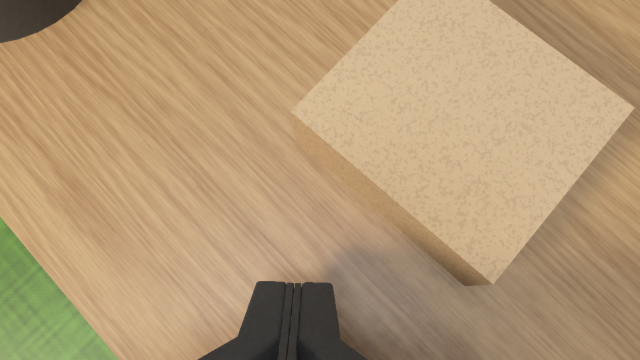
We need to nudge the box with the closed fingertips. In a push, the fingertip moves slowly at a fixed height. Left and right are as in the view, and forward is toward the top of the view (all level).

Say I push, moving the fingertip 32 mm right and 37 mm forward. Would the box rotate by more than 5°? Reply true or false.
false

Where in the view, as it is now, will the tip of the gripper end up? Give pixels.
(406, 171)
